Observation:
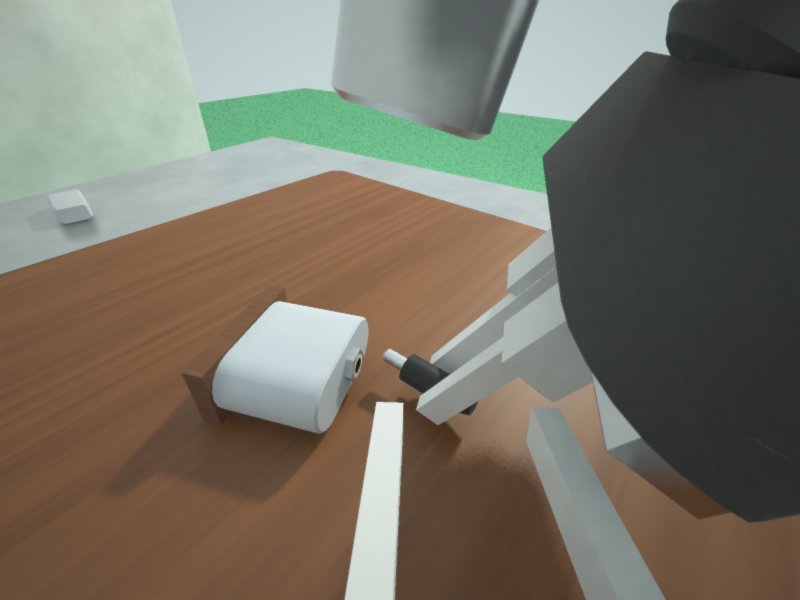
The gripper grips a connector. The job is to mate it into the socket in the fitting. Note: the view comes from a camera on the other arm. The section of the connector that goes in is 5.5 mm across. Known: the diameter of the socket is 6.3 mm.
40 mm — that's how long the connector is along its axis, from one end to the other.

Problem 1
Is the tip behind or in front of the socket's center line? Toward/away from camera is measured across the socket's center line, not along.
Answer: behind
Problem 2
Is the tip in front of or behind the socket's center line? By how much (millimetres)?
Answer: behind, 6.8 mm
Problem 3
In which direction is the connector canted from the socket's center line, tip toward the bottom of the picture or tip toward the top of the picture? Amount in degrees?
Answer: up, 17°
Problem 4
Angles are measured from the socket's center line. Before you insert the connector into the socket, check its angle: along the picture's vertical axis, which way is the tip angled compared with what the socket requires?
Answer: Up
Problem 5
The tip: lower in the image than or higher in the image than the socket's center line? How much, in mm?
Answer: higher, 6.7 mm
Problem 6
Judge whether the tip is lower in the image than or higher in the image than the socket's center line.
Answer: higher
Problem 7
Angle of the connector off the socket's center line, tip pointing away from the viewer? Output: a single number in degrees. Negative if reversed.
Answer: 14
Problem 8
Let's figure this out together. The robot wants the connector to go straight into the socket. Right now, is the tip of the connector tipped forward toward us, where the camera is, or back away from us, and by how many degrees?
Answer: Back away from us, 14 degrees.
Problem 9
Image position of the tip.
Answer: [385, 353]
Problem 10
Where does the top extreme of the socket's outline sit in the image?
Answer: [359, 357]
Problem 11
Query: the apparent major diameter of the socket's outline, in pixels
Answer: 17 px
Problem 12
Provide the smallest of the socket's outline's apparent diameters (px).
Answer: 4 px
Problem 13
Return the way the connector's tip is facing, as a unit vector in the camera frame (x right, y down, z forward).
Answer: [-0.80, -0.40, 0.46]
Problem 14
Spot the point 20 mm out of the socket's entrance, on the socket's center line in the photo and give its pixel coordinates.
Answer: [408, 376]
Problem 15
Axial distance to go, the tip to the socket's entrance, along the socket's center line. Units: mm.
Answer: 8.3 mm
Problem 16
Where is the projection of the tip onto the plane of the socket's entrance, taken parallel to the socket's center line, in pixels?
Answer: [366, 349]
